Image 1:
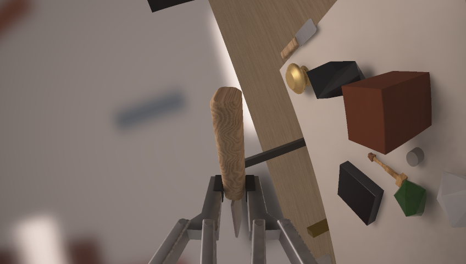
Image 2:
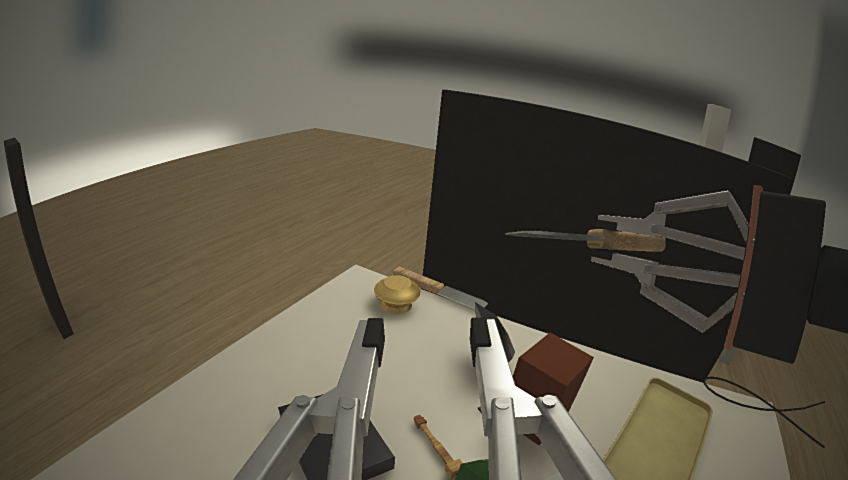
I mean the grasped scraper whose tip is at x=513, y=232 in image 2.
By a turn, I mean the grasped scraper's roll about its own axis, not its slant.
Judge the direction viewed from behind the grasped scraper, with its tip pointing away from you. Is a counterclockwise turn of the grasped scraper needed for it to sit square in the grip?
yes
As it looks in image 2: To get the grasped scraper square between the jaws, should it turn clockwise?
yes
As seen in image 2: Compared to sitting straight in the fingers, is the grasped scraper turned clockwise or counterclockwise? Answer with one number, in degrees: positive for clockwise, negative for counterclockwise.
-11
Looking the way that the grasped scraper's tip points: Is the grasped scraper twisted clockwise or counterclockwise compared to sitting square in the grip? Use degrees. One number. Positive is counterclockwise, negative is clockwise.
-11
